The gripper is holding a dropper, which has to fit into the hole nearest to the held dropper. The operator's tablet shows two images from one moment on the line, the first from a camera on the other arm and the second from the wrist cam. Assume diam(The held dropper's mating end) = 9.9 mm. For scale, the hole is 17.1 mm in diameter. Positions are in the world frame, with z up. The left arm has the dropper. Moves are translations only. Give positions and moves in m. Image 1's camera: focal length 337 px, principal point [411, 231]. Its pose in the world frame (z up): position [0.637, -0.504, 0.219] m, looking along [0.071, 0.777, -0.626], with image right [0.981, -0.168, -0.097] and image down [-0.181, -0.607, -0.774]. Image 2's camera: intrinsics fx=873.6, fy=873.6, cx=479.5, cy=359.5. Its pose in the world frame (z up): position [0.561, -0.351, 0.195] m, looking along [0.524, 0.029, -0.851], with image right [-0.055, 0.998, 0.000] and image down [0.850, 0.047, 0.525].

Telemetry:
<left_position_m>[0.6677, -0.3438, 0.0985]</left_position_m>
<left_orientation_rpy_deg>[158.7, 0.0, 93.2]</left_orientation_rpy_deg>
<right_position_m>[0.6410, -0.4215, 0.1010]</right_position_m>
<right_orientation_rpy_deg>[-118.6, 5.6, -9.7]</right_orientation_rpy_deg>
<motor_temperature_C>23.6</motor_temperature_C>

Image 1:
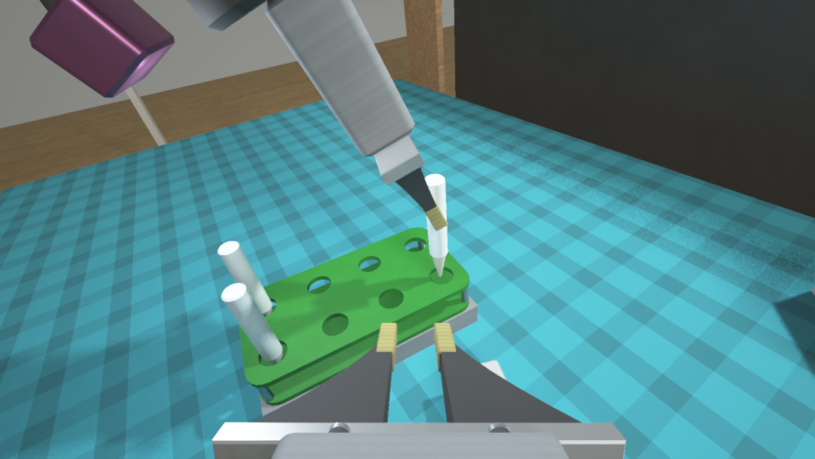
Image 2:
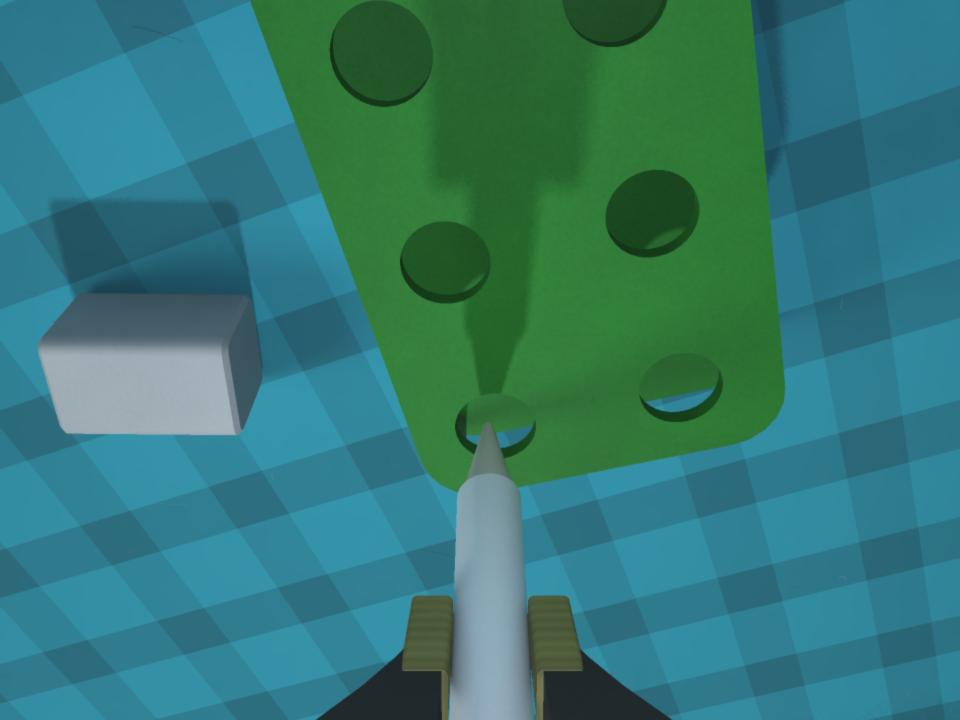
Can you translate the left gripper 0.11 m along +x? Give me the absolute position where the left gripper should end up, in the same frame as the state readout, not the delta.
[0.7777, -0.3438, 0.0985]

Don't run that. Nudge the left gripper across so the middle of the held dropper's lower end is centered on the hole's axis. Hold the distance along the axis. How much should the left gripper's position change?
[0.0012, 0.0016, 0.0000]
